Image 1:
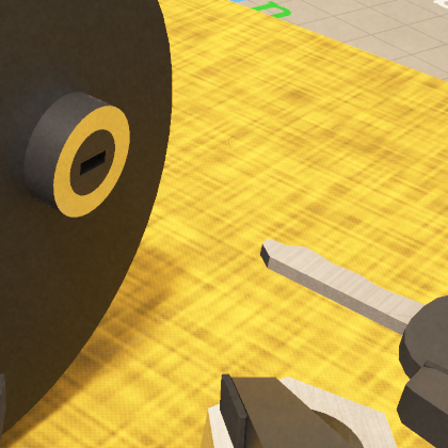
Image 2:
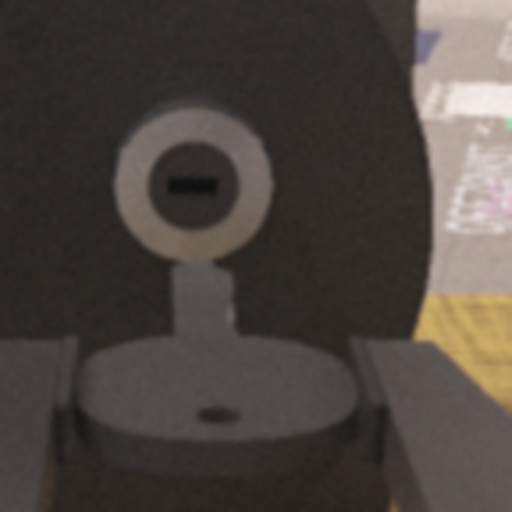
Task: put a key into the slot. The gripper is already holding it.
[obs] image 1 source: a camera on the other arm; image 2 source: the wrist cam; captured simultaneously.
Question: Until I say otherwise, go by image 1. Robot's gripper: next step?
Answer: It's lined up and straight, so guide it straight in.
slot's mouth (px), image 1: x=92, y=162
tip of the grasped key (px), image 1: x=264, y=246
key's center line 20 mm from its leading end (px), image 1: x=371, y=298
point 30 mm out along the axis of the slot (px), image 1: x=226, y=228
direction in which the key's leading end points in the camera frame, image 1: [-0.75, -0.47, 0.46]
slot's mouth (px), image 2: x=193, y=186
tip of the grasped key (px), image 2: x=201, y=268
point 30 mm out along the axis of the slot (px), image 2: x=199, y=249
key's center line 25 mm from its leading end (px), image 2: x=209, y=342
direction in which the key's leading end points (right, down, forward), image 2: [0.00, -0.34, 0.94]
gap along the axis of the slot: 0.0376 m
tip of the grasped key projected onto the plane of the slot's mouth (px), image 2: x=193, y=186
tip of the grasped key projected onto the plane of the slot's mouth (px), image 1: x=92, y=162
